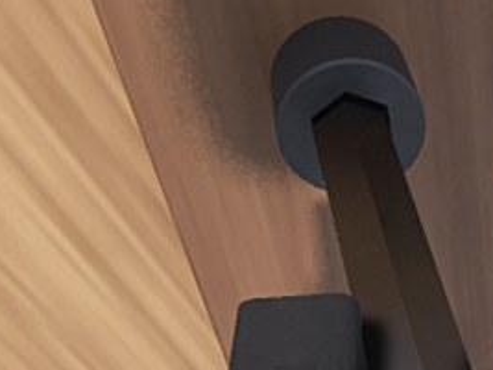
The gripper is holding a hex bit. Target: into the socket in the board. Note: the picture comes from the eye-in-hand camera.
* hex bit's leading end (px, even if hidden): [350, 135]
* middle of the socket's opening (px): [353, 131]
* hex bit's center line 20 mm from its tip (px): [385, 257]
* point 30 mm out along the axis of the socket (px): [397, 305]
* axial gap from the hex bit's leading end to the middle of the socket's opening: 2.4 mm
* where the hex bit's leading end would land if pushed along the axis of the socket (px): [347, 124]
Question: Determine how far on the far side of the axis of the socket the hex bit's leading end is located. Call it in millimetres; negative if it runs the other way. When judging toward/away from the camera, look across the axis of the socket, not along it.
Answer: -1.1
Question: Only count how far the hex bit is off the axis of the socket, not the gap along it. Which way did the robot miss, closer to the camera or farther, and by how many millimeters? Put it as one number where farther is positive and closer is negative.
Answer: -1.1 mm
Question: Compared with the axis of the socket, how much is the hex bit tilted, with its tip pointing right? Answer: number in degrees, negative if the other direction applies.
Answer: -1
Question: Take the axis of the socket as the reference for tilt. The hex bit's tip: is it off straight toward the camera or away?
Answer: Toward, by 5°.
